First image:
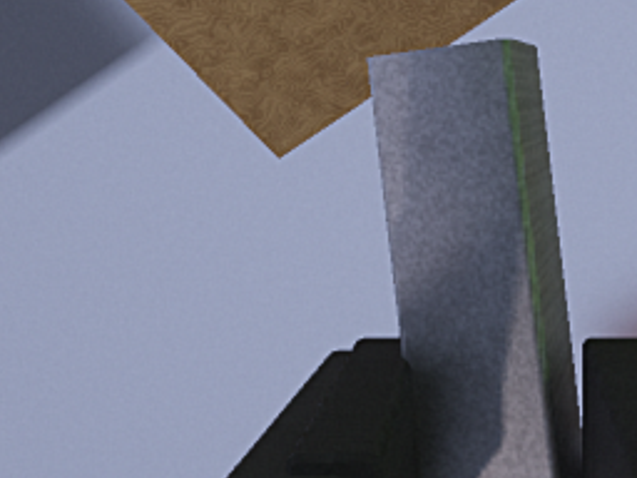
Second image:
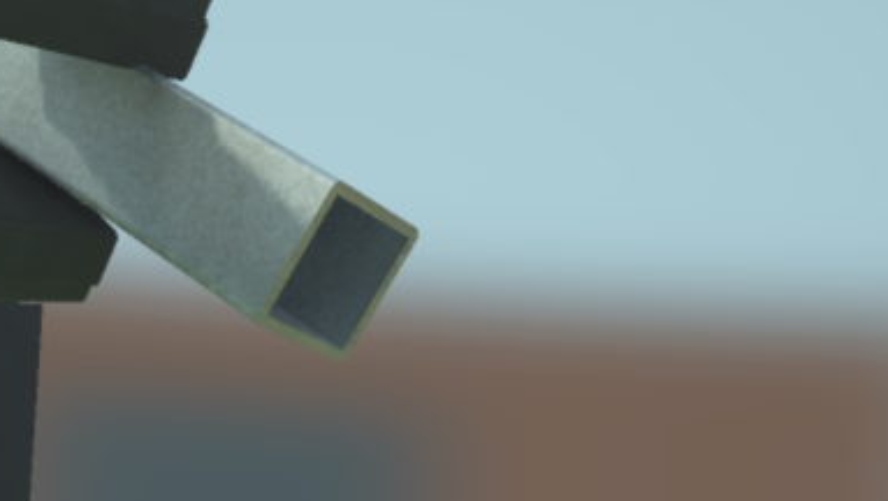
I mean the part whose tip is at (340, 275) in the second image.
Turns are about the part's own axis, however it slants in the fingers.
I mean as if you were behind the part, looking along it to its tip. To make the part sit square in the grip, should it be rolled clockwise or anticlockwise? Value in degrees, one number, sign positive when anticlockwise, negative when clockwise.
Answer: -14

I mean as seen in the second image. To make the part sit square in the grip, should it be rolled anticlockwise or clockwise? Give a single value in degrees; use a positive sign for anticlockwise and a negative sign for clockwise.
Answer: 14

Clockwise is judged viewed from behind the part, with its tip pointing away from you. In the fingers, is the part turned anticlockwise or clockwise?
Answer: anticlockwise
